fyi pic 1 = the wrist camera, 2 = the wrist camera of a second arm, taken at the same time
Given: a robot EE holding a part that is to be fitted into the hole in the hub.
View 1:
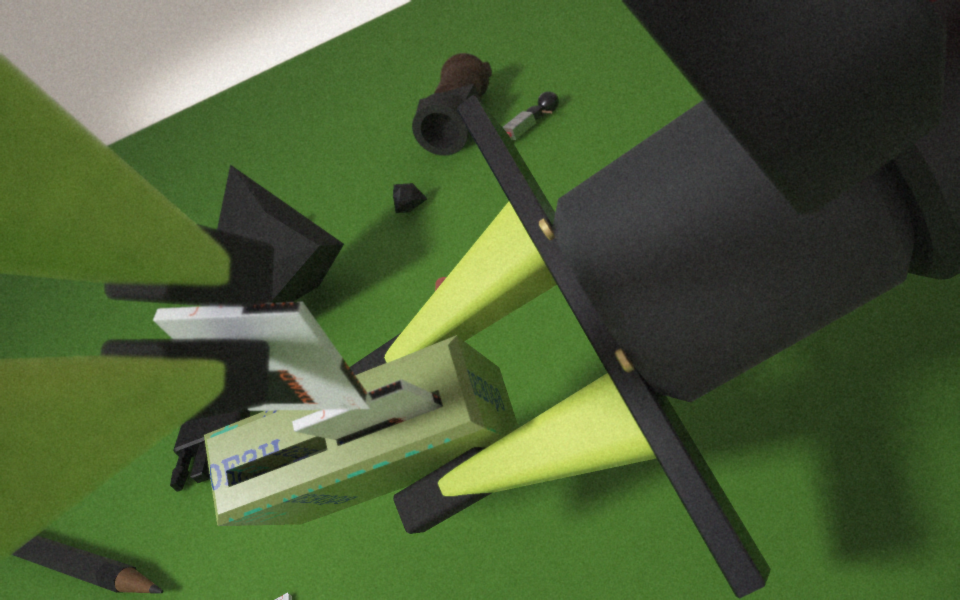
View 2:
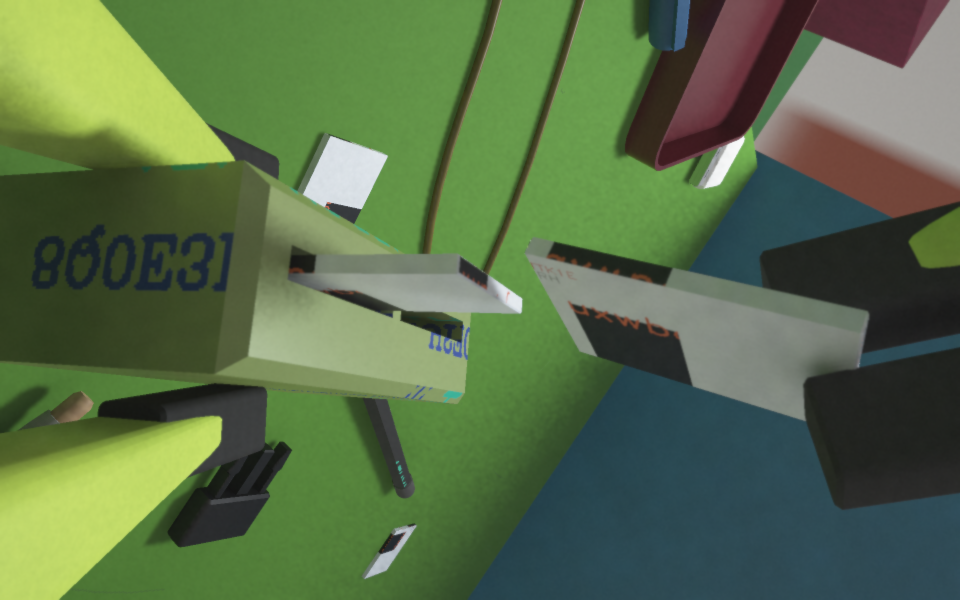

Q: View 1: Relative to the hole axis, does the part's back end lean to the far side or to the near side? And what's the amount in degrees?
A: 1 degree to the near side

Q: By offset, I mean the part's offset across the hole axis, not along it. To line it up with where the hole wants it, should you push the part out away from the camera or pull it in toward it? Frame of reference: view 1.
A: Push out

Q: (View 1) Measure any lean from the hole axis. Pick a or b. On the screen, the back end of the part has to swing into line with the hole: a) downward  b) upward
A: a

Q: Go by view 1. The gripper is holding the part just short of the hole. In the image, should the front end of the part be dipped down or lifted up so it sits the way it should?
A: up

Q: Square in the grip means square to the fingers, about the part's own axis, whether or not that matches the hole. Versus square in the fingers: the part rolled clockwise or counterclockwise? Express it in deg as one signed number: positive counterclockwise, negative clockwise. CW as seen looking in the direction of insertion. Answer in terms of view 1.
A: 4

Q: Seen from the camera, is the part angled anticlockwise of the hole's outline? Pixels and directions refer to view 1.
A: No

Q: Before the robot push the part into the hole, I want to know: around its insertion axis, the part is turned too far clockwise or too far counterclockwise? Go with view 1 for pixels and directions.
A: Too far clockwise

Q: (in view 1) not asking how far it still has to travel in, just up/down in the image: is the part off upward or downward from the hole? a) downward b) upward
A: b
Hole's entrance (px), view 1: (275,460)
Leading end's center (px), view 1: (310,405)
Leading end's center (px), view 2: (557,300)
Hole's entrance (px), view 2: (435,321)
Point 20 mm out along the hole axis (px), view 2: (554,324)
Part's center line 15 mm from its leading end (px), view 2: (680,333)
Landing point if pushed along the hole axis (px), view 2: (364,297)
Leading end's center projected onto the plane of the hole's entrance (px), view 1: (369,422)
